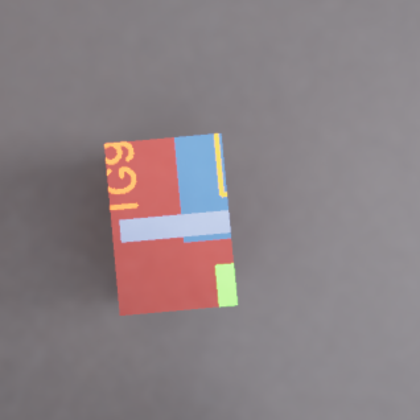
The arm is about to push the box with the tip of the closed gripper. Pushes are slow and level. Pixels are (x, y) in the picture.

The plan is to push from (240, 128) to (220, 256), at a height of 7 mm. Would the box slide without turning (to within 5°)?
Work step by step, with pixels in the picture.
In the picture, it goes mostly down.
The center of mass is at (167, 224).
The push's line passes right of the center of mass.
Pushing down, right of the center of mass, turns it clockwise.
Answer: No.
